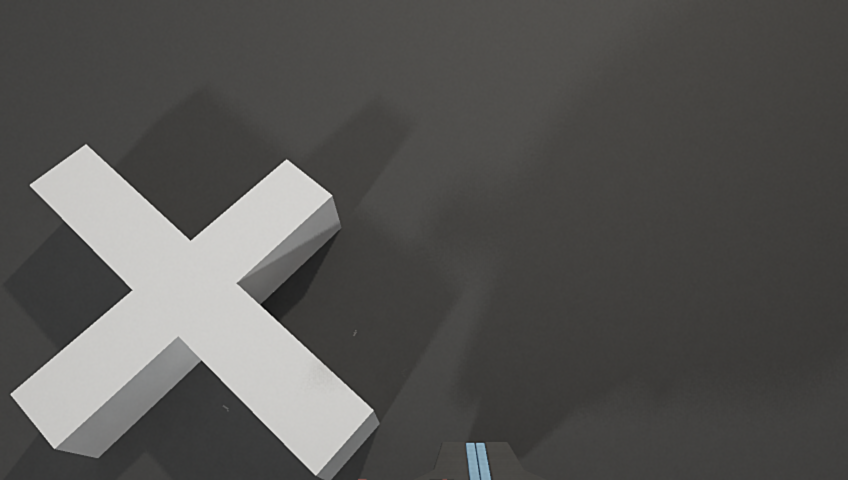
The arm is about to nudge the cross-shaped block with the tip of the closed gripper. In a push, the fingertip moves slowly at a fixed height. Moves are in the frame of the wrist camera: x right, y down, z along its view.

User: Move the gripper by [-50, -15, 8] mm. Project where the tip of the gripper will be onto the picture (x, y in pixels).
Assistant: [256, 389]

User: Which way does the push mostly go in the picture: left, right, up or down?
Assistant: left

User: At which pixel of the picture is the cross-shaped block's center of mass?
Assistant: [197, 299]

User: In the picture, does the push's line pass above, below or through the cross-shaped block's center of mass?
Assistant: Below it

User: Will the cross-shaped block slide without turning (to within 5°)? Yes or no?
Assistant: No

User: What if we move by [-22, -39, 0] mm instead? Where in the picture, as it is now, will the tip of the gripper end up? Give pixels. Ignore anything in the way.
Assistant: [375, 291]
